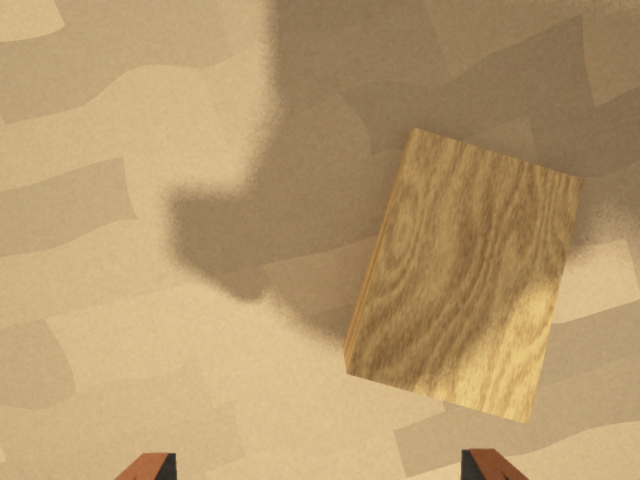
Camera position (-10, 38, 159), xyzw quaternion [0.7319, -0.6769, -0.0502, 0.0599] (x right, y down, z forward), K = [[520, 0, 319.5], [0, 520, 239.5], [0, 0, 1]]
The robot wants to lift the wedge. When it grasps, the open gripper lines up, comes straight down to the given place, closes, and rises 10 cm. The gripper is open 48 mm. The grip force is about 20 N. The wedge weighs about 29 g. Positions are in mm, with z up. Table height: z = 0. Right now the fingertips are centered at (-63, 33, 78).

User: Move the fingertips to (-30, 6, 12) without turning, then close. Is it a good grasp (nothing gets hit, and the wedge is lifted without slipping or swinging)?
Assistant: No.

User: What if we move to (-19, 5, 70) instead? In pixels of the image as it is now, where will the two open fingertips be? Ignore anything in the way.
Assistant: (360, 228) and (639, 225)

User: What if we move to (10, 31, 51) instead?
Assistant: (237, 60) and (477, 58)

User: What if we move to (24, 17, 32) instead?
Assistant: (314, 14) and (521, 13)

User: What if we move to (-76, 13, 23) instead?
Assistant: (300, 404) and (472, 402)

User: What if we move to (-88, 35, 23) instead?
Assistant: (218, 437) and (388, 435)
